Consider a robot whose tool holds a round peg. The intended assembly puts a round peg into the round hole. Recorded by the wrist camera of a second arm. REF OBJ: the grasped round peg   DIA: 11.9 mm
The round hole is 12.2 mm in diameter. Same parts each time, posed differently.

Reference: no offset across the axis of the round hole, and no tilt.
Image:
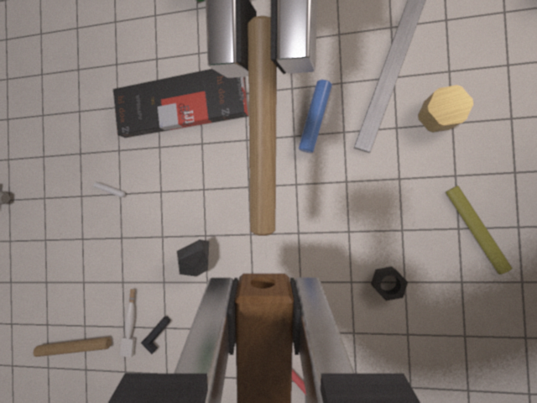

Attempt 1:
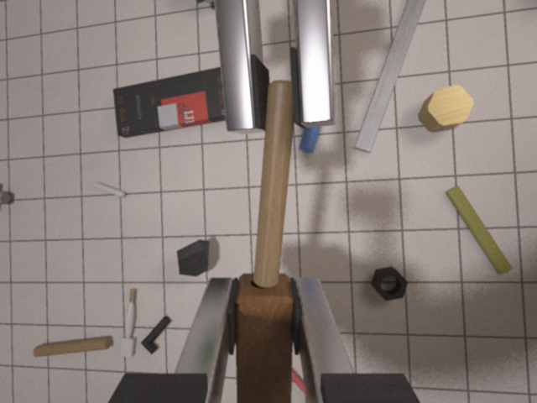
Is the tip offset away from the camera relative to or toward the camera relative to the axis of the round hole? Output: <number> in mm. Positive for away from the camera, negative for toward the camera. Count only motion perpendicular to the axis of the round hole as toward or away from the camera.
-2
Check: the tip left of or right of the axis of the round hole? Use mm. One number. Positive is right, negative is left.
1
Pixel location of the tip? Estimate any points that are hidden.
[265, 283]
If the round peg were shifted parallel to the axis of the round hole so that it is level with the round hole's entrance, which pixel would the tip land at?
[265, 284]
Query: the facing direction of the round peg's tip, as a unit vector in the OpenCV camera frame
[-0.08, 0.97, 0.22]

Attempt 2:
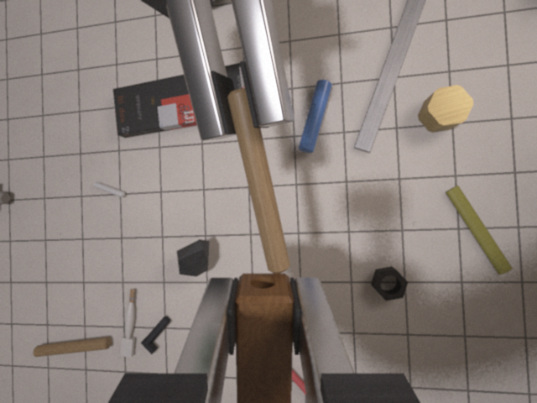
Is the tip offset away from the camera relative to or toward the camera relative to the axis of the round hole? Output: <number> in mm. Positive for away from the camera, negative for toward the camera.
11
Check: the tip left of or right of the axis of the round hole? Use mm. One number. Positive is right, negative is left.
8
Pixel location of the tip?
[279, 269]
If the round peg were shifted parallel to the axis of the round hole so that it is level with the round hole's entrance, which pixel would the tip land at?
[279, 272]
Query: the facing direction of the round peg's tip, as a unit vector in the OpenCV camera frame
[0.22, 0.96, 0.19]

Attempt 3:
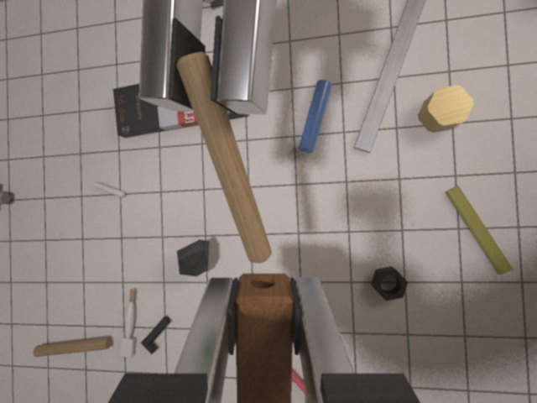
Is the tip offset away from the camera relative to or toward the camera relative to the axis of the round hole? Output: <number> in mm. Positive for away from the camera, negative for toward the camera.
2
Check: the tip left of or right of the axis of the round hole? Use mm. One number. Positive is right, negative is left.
-1
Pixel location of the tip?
[260, 257]
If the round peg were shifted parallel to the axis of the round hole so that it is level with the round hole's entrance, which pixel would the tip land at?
[260, 280]
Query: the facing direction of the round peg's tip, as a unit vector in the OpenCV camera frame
[0.27, 0.88, 0.40]

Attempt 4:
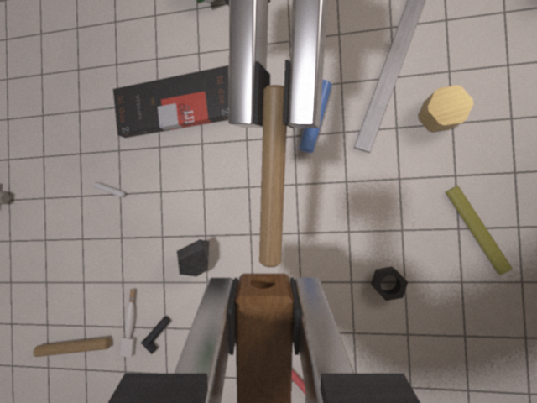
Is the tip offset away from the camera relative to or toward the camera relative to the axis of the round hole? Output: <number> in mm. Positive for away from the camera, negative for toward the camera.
16
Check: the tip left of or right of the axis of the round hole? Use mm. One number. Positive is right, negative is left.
4
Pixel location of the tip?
[270, 264]
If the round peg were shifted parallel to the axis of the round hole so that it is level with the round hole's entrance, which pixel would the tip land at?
[269, 268]
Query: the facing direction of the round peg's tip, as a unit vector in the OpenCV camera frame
[-0.03, 0.98, 0.18]

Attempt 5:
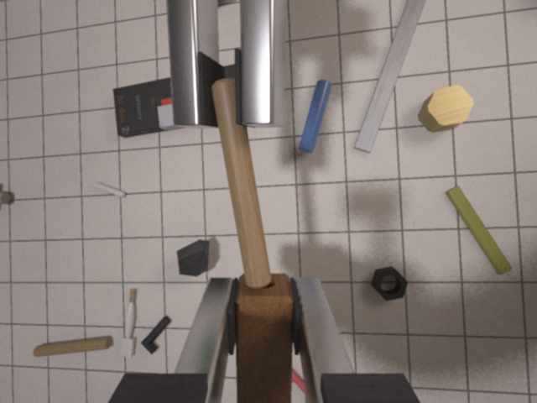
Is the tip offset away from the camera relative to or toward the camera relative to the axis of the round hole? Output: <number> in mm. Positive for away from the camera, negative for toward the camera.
-6
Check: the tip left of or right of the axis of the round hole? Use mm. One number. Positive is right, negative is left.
-2
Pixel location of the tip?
[259, 284]
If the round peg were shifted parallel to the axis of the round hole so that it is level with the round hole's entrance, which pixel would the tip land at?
[259, 288]
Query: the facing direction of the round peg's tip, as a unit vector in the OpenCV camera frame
[0.16, 0.98, 0.14]

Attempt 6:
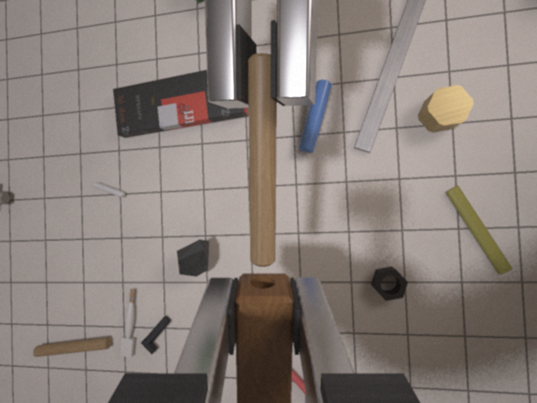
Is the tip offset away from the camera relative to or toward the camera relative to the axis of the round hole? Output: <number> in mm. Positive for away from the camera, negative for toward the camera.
-2
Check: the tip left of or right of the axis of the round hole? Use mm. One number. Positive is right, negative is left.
0
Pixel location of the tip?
[262, 263]
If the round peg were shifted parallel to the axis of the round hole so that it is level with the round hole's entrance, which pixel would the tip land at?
[262, 284]
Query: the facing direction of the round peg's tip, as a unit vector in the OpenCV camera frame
[0.00, 0.98, 0.19]

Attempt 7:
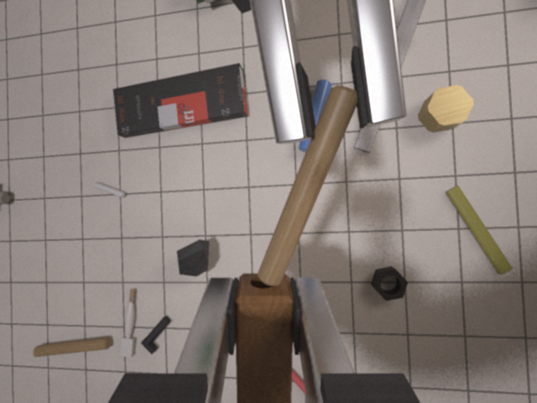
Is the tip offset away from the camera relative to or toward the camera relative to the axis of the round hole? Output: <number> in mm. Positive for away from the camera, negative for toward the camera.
-2
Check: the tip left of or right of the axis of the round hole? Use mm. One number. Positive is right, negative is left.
3
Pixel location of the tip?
[268, 280]
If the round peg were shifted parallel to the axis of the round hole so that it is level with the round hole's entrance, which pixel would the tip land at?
[268, 284]
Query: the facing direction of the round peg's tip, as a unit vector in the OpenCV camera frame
[-0.34, 0.90, 0.26]
